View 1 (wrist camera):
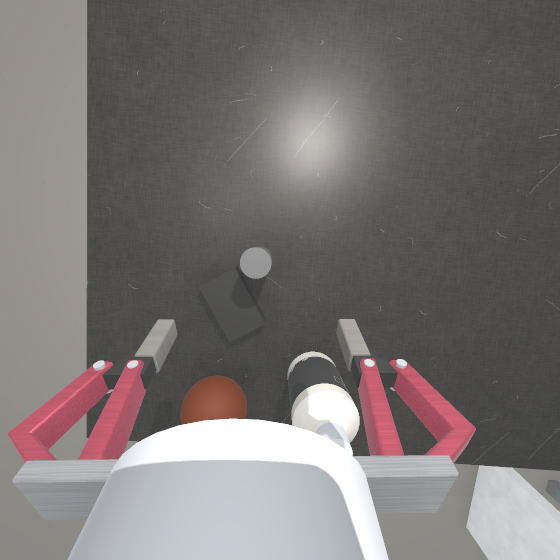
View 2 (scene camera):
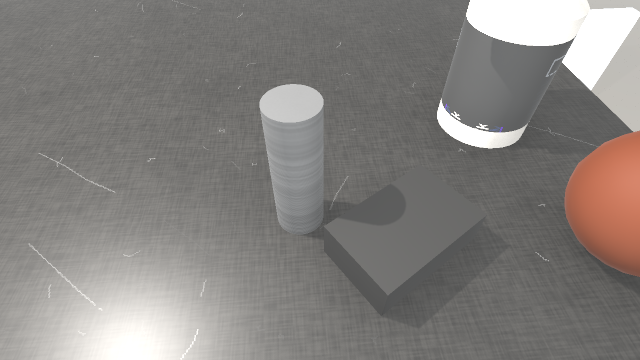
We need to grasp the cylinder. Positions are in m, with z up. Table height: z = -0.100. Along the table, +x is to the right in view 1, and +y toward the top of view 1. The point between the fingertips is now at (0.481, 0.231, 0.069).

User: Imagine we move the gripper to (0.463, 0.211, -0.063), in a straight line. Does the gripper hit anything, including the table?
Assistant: No.
